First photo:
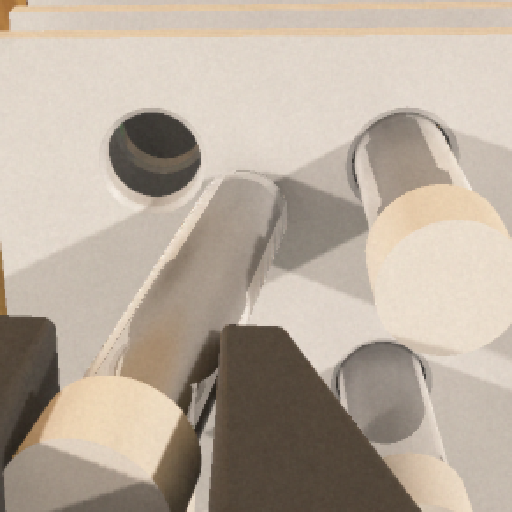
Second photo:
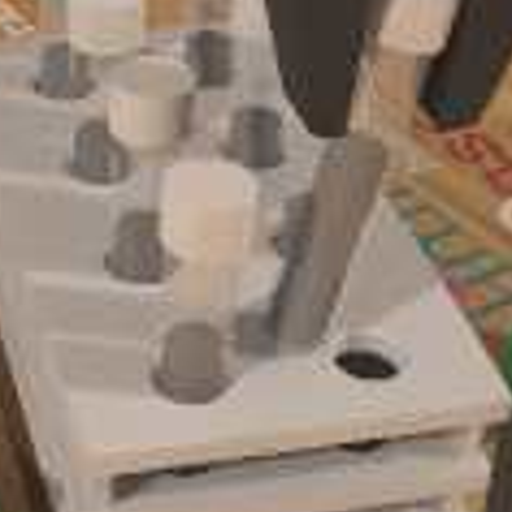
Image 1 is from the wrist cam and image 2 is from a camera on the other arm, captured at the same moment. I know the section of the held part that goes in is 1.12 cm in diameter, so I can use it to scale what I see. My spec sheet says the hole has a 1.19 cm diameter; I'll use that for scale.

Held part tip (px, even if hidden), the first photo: (244, 211)
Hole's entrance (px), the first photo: (152, 162)
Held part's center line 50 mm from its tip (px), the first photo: (139, 411)
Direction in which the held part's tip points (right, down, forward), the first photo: [0.26, -0.47, 0.84]
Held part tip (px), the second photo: (292, 333)
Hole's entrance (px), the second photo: (368, 353)
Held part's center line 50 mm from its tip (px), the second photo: (386, 68)
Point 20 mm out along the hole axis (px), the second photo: (388, 255)
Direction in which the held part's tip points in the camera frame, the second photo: [-0.14, 0.71, 0.69]
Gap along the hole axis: 1.0 mm
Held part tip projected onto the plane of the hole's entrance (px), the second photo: (291, 338)
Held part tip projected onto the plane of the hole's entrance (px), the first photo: (244, 208)
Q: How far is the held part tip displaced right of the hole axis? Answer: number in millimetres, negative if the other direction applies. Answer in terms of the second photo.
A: -12.8
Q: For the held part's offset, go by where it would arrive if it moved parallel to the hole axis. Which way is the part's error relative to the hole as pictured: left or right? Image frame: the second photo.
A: Left
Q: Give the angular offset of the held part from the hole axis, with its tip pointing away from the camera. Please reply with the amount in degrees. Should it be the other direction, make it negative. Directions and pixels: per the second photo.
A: -4
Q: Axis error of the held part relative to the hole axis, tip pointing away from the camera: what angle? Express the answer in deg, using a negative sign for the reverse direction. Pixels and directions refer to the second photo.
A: -4
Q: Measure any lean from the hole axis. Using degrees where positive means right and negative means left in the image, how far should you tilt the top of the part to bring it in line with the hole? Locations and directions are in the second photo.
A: -9°
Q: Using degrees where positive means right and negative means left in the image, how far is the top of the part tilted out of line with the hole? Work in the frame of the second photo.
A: 9°
